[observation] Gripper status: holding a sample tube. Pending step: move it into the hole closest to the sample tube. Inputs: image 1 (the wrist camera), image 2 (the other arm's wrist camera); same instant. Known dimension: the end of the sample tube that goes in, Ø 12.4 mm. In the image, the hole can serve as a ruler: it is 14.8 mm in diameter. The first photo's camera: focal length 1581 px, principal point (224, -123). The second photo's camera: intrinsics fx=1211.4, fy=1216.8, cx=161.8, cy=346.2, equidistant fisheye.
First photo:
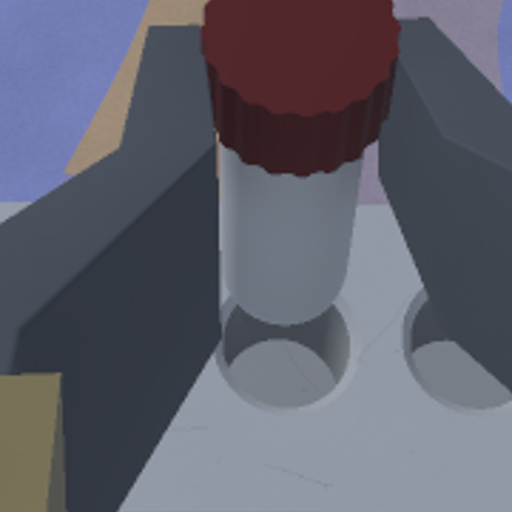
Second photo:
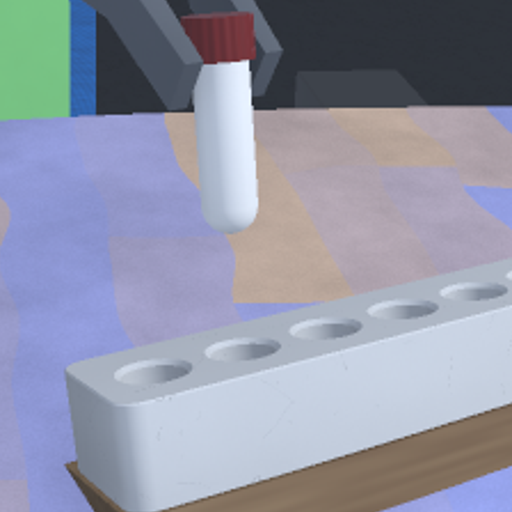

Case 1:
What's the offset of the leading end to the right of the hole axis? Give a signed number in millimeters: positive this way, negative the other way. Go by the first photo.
-1.2

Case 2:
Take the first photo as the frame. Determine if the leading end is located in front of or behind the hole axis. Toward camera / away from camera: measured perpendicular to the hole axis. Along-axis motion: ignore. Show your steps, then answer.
The first photo: leading end at (282, 286), hole at (287, 340)
The second photo: leading end at (231, 232), hole at (242, 349)
Let g be the gap along the axis, d the offset away from the first photo's camera, and s the offset to the right in the first photo
s ≈ -1.2 mm
In the first photo it looks 5.2 mm out along the axis: 0.33 g + 0.94 d + 0.01 s = 5.2
In the second photo it looks 25.5 mm out along the axis: 0.96 g - 0.28 d - 0.09 s = 25.5
Solving: g = 25.5 mm, d = -3.4 mm
=> in front

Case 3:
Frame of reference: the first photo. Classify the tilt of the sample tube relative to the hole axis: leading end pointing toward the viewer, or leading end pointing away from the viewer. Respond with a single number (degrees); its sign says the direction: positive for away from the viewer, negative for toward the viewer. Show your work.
Leading end at (282, 286)
30 mm back along its center line: (292, 139)
If it were straight, that would be at (297, 155)
The difference has a component of 15.5 px away from the viewer
At about 10.65 px/mm, that's 15.5 / 10.65 = 1.5 mm
Its tail end leans asin(1.5 / 30) = 3° that way, so its leading end points toward the viewer
=> -3
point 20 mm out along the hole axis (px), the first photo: (295, 275)
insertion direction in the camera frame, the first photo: [-0.01, 0.58, 0.81]
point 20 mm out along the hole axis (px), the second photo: (233, 260)
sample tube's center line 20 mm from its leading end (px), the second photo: (225, 141)
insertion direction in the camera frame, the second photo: [0.11, 0.95, 0.29]
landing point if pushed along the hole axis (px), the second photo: (242, 344)
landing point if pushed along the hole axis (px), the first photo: (272, 369)

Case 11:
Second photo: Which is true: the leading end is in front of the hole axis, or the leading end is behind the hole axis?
behind
